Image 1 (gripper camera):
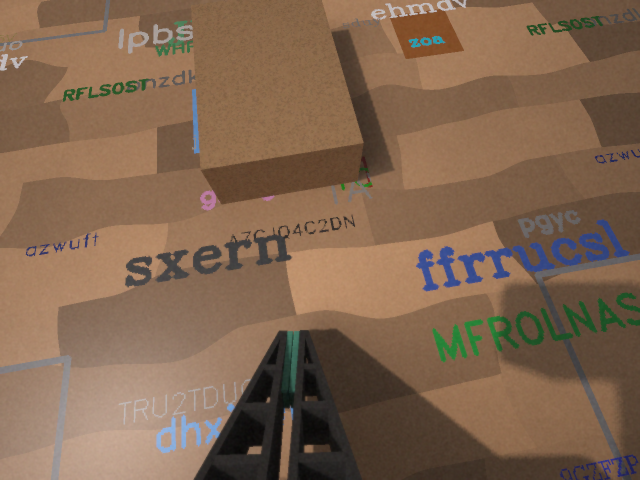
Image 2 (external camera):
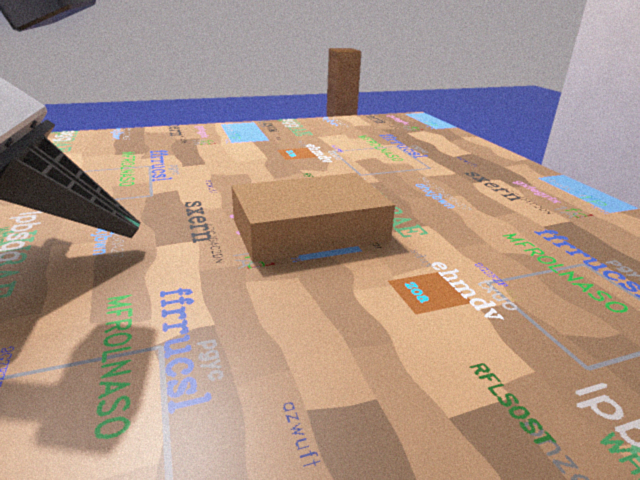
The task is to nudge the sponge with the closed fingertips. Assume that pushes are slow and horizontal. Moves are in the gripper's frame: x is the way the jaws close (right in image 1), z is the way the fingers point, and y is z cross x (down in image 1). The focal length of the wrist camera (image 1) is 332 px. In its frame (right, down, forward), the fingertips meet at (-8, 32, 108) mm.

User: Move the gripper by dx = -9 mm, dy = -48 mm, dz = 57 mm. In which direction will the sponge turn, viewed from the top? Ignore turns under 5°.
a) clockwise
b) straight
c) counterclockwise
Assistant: b
